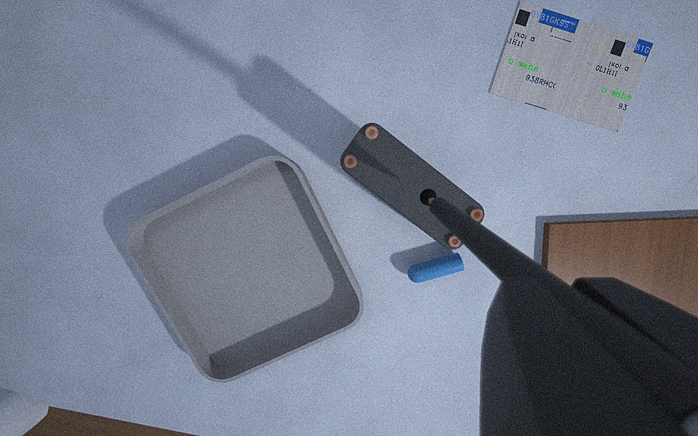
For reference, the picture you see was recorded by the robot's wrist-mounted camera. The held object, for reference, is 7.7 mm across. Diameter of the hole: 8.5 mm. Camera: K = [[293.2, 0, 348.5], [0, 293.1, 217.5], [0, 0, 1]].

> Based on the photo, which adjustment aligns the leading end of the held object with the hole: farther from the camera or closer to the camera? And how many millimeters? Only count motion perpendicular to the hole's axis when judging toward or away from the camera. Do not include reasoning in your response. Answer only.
2.0 mm farther

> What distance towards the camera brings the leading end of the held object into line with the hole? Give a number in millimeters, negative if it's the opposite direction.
-2.0

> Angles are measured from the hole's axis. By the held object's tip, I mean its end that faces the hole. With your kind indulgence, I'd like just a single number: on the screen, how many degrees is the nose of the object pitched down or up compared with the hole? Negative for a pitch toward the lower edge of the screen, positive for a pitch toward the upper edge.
+7°

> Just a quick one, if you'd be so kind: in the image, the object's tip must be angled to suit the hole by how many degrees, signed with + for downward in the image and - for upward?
+7°

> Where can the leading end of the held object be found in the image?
(429, 198)

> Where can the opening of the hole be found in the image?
(428, 197)

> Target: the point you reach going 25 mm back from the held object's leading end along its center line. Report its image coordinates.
(445, 211)

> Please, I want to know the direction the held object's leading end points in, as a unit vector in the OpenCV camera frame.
[0.02, -0.27, 0.96]

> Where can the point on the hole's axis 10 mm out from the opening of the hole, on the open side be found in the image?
(434, 198)

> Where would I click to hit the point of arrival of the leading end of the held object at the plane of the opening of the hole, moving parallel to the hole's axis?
(424, 197)
